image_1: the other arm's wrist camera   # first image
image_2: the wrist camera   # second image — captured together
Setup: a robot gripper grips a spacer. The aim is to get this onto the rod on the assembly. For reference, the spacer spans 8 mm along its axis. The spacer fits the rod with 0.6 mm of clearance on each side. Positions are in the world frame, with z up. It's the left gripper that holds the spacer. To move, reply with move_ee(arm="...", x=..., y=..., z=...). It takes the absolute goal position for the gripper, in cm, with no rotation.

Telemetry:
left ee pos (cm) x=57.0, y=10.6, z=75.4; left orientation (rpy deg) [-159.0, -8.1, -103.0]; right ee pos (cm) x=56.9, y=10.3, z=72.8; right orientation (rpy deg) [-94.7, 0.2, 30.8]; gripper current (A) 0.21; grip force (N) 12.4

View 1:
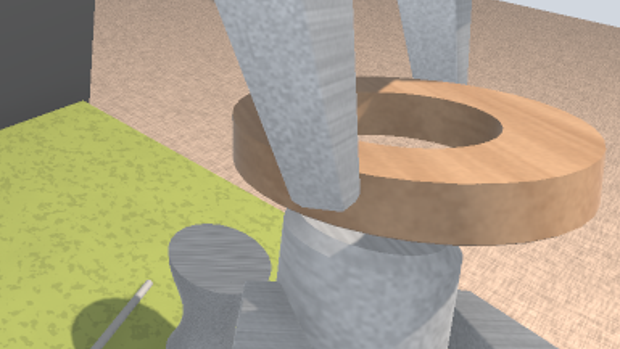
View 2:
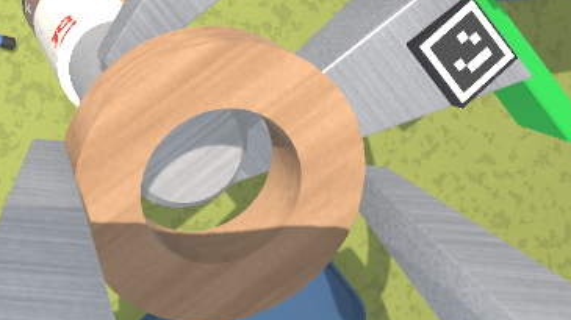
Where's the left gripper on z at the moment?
75.4 cm
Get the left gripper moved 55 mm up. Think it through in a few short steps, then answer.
Now at x=57.0, y=10.6, z=75.4
Move by x=0.0, y=0.0, z=5.5
x: 57.0 + 0.0 = 57.0
y: 10.6 + 0.0 = 10.6
z: 75.4 + 5.5 = 80.9
Final answer: move_ee(arm="left", x=57.0, y=10.6, z=80.9)
